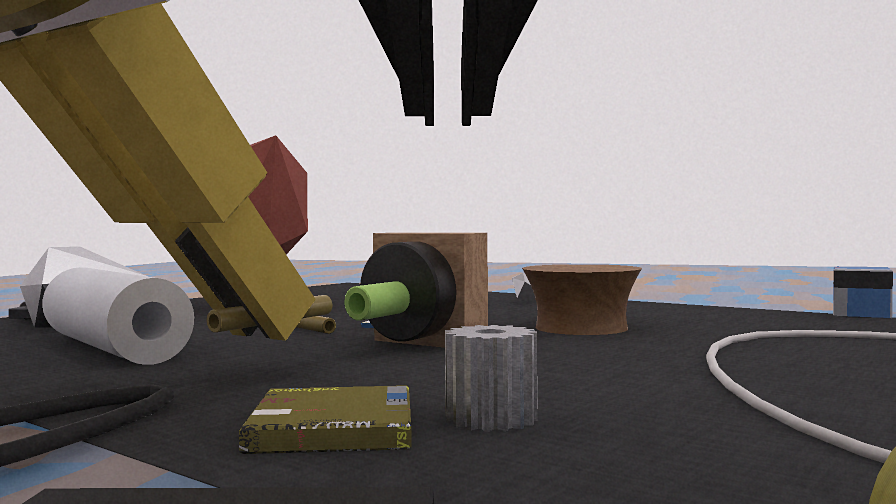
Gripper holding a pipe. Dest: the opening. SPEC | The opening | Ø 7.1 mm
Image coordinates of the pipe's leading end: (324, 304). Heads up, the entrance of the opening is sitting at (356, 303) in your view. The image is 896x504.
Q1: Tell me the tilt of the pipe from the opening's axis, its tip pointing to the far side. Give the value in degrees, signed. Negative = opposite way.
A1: 0
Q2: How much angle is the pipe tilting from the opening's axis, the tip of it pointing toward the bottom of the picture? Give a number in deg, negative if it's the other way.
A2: 0
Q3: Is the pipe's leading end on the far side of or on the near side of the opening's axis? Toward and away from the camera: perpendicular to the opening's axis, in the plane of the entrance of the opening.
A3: Far side
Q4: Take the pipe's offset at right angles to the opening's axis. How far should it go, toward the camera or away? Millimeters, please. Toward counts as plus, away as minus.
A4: +7 mm
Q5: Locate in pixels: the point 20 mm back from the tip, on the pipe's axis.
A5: (280, 311)
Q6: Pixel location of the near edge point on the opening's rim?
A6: (364, 302)
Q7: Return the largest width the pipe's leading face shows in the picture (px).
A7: 20
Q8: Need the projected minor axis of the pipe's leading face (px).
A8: 15
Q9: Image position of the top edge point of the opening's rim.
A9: (355, 292)
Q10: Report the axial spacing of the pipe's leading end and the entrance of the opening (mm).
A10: 8
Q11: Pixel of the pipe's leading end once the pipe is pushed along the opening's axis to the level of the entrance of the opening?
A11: (341, 302)
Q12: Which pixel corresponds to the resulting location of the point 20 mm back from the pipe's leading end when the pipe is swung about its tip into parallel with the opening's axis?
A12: (280, 311)
